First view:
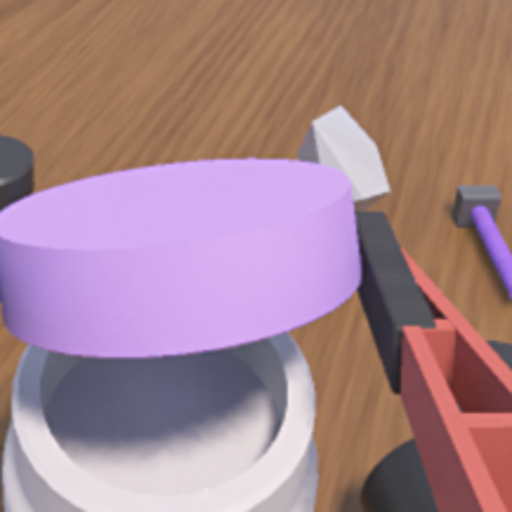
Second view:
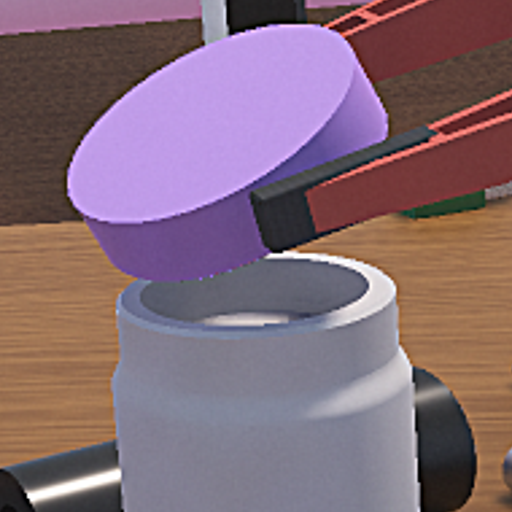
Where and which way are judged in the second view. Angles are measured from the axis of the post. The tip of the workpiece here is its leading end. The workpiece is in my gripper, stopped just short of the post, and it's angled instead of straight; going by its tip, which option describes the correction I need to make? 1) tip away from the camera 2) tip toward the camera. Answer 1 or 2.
2
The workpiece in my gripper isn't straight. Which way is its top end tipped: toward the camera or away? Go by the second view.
Toward the camera.
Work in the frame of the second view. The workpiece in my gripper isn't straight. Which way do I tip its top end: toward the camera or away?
Away from the camera.
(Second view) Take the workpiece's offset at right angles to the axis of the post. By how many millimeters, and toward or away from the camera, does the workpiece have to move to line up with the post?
1.7 mm toward the camera.
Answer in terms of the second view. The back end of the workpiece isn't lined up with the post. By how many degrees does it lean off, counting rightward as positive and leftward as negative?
-22°
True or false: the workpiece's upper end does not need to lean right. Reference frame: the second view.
false
